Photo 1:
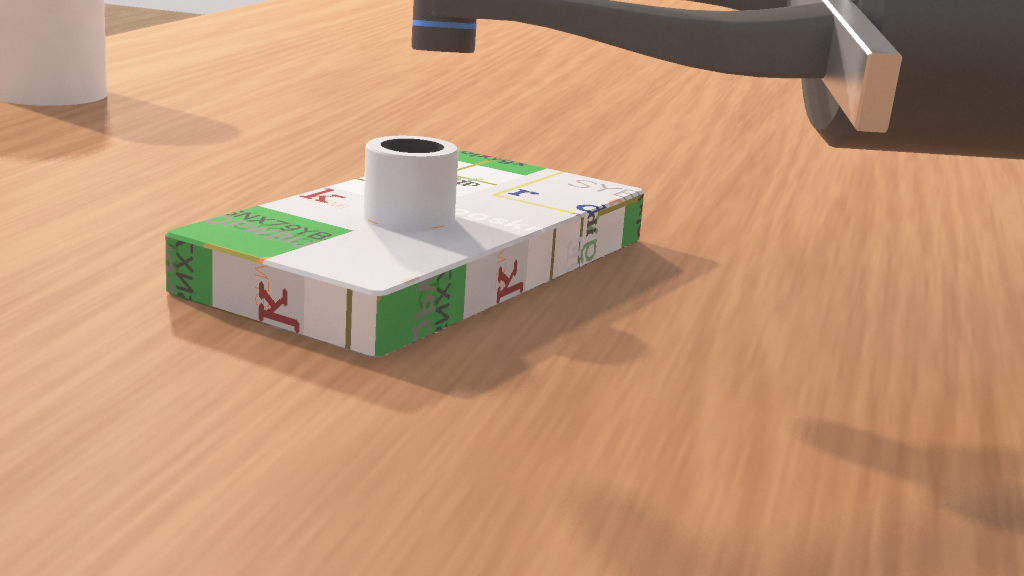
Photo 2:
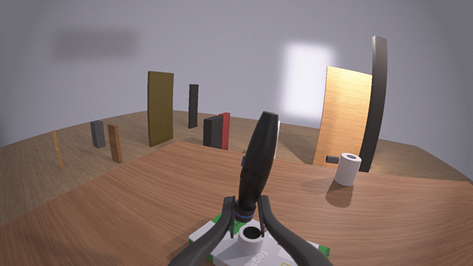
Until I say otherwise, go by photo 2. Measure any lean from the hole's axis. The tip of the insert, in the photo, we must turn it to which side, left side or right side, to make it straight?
right
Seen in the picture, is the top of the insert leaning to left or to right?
right
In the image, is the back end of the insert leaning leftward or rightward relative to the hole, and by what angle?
Rightward, 7°
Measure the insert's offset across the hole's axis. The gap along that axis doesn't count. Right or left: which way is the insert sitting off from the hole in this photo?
left
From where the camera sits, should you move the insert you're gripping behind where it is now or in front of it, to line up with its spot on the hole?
Behind
